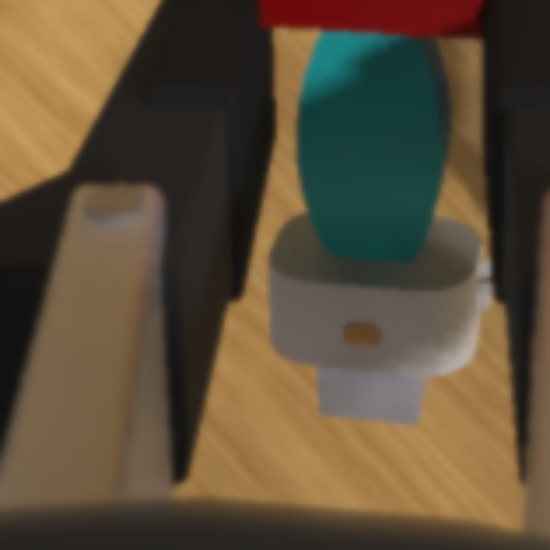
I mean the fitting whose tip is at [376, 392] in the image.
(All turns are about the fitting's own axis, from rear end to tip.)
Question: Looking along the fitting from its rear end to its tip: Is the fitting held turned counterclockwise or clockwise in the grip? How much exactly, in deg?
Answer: Clockwise, 8°
